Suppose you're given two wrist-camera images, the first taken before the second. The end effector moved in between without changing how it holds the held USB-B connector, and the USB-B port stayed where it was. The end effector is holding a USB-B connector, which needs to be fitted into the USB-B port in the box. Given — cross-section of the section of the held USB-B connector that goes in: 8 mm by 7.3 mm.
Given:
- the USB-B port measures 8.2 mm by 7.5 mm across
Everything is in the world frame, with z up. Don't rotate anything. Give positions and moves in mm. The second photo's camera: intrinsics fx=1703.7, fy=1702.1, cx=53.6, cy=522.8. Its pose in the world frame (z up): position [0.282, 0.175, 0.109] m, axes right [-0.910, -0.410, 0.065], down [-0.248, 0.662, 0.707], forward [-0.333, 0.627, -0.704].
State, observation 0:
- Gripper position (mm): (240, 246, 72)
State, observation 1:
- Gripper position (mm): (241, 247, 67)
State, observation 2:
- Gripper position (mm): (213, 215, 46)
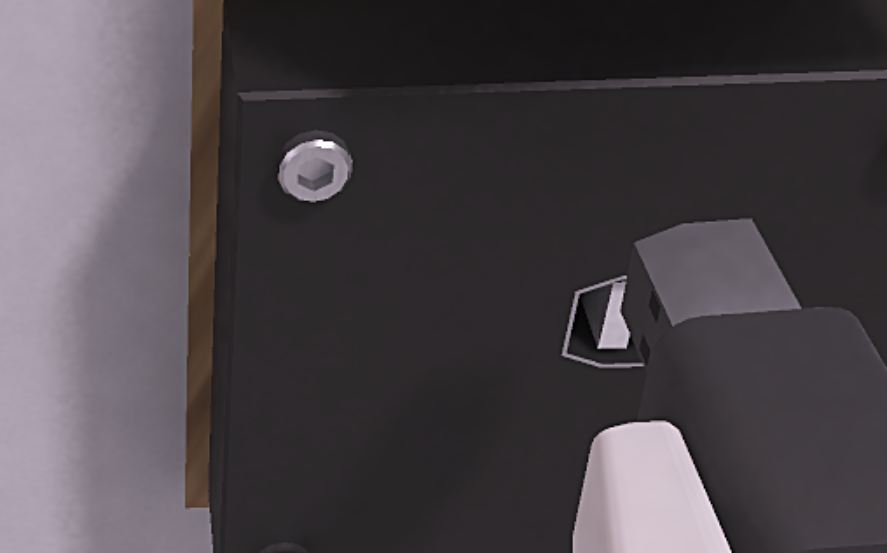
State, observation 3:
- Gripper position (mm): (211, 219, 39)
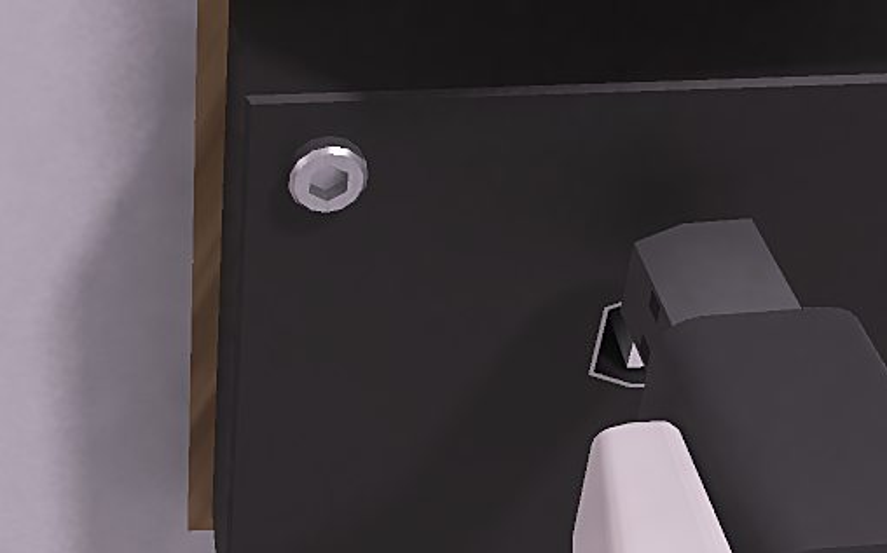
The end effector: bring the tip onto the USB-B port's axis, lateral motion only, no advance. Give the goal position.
(206, 227, 39)

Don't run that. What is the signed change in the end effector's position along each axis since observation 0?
(-29, -27, -33)

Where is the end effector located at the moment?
(211, 219, 39)
